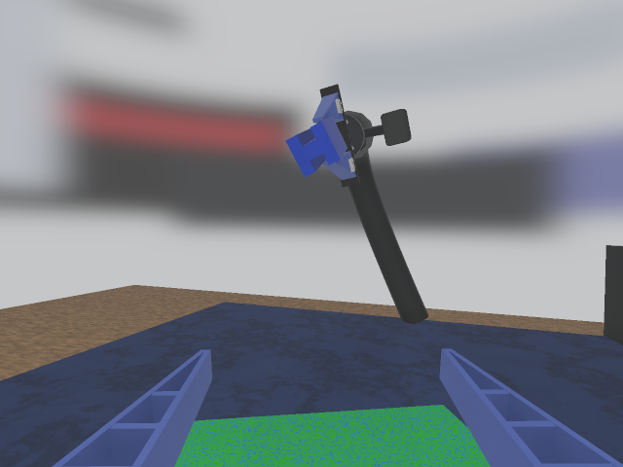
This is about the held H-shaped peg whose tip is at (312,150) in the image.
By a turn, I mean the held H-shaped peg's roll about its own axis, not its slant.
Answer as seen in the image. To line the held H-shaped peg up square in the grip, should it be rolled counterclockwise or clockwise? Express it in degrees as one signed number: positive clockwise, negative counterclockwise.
13
